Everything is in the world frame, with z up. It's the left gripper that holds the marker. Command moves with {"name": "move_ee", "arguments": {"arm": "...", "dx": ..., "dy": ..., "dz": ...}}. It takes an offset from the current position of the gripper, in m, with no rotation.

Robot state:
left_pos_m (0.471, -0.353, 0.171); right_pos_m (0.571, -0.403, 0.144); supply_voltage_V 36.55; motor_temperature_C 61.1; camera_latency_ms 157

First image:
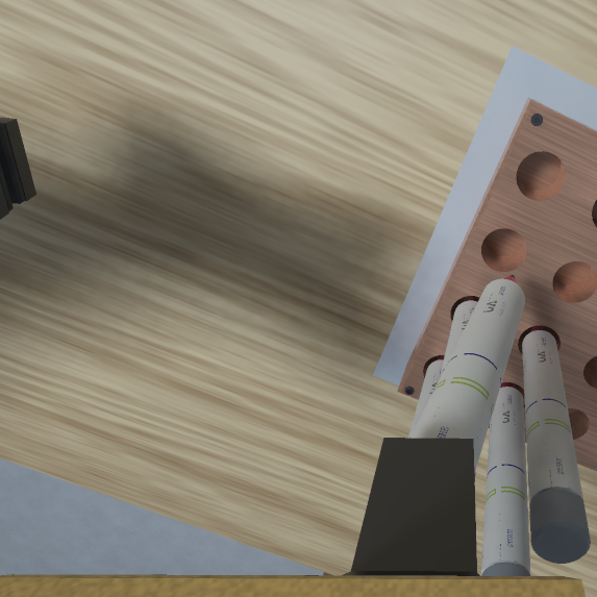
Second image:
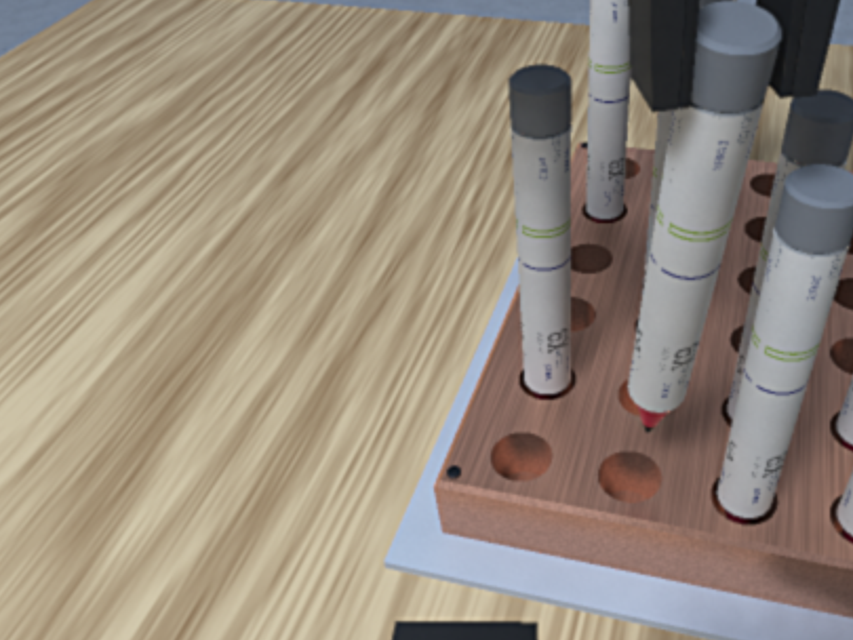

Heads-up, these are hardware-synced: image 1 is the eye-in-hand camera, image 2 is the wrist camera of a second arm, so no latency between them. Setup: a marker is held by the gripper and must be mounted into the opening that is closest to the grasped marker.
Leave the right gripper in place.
{"name": "move_ee", "arguments": {"arm": "right", "dx": 0.000, "dy": 0.000, "dz": 0.000}}
